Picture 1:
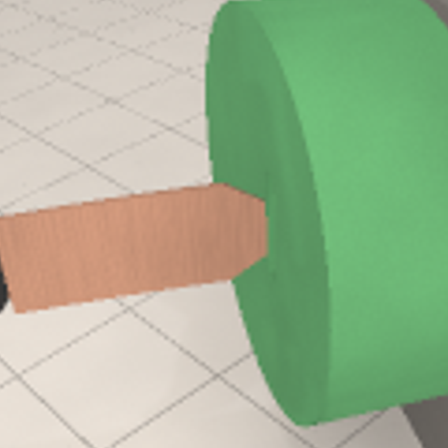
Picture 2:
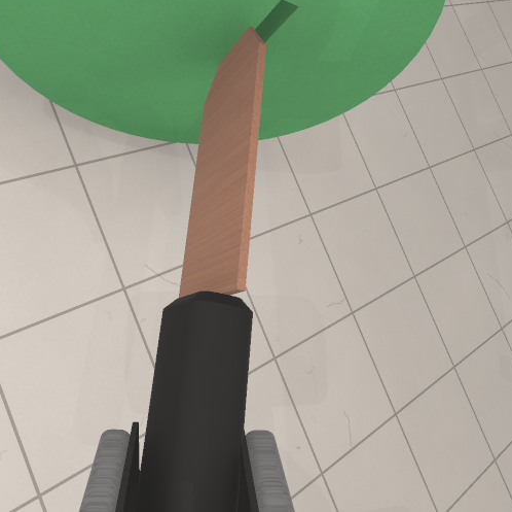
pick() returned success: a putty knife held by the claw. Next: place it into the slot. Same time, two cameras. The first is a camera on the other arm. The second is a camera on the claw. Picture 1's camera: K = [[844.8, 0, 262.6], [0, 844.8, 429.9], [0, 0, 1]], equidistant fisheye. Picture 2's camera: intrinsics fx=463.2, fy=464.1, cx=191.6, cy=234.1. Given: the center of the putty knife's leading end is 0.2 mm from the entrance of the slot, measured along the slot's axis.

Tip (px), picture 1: x=265, y=227
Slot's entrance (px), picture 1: x=270, y=227
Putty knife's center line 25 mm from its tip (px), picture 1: x=142, y=245
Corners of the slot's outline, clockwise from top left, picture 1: x=267, y=168, x=273, y=178, x=274, y=283, x=268, y=272
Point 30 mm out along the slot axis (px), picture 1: x=121, y=256
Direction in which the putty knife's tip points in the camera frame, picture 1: [0.98, -0.16, 0.12]
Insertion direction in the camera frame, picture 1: [0.96, -0.22, 0.18]
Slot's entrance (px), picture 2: x=252, y=44
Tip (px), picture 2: x=235, y=46
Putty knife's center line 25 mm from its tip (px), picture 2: x=223, y=152
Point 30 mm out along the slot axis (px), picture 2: x=251, y=178
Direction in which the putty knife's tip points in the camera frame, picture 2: [0.12, -0.94, 0.32]
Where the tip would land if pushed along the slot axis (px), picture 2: x=235, y=45
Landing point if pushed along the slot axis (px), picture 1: x=266, y=227
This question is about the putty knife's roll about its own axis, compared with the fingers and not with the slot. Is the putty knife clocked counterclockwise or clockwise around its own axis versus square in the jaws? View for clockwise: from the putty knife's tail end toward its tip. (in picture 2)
Clockwise
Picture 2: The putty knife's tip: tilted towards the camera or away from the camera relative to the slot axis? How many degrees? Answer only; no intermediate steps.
3° away
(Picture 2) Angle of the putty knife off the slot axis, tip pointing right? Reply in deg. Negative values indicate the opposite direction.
4
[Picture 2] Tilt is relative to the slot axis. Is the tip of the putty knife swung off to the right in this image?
Yes.
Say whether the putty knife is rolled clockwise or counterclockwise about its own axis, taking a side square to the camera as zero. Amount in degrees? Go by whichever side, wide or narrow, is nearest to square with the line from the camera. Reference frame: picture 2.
25° clockwise
